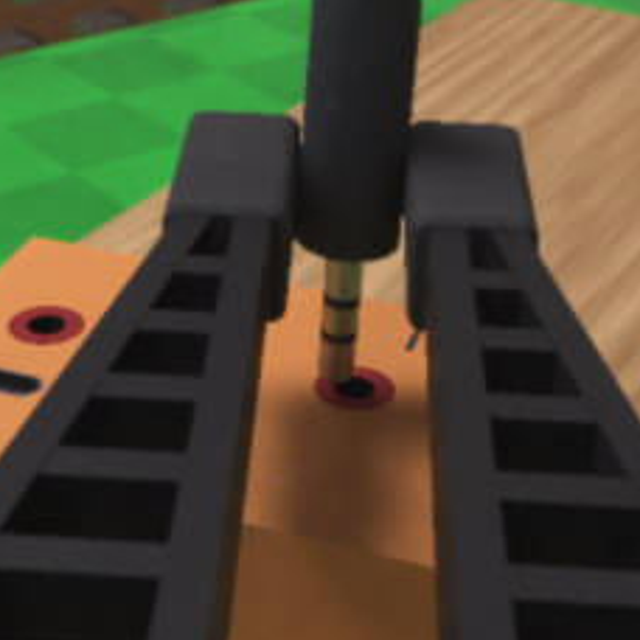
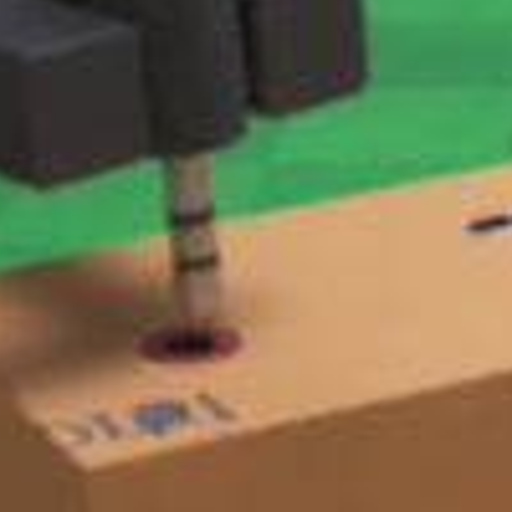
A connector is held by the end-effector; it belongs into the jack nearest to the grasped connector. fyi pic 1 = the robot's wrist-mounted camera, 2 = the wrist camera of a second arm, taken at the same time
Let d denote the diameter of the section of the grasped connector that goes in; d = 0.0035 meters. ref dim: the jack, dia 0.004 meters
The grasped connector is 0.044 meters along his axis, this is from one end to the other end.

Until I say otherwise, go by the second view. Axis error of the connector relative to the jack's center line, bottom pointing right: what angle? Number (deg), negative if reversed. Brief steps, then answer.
Bottom at [203, 316]
20 mm back along its center line: [171, 55]
If it were straight, that would be at [181, 52]
The difference has a component of 10.4 px left
At about 14.41 px/mm, that's 10.4 / 14.41 = 0.7 mm
Its upper end leans asin(0.7 / 20) = 2° that way, so its bottom points right
So: 2

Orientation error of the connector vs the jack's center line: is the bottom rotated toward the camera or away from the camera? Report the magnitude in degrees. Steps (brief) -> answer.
If it were straight, the connector would be seen about 69° from end-on
It's seen about 68° from end-on
Its upper end leans 69 - 68 = 1° toward the camera, so its bottom points away from the camera
So: 1° away

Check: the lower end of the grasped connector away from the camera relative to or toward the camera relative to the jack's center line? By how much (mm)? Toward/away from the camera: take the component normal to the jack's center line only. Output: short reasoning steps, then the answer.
The second view: bottom at [203, 316], jack at [191, 346]
The first view: bottom at [335, 376], jack at [354, 387]
Let g be the gap along the axis, d the offset away from the second view's camera, and s the offset to the right in the second view
s ≈ 1.0 mm
In the second view it looks 2.0 mm out along the axis: 0.93 g + 0.37 d = 2.0
In the first view it looks 0.9 mm out along the axis: 0.86 g - 0.42 d + 0.3 s = 0.9
Solving: g = 1.5 mm, d = 1.6 mm
So: 1.6 mm away

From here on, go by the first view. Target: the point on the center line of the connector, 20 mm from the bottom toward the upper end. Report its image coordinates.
[352, 176]

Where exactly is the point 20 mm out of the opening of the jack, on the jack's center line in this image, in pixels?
[362, 188]

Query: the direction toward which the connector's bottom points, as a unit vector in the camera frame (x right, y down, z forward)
[-0.07, 0.97, 0.25]

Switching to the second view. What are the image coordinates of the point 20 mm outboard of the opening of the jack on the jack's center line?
[168, 81]

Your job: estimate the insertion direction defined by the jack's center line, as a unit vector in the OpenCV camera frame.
[0.02, 0.93, 0.36]

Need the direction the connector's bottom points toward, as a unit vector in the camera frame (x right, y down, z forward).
[0.05, 0.92, 0.39]

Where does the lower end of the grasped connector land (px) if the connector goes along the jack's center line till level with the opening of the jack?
[205, 336]

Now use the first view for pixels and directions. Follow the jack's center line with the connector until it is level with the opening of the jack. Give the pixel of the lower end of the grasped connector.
[334, 391]
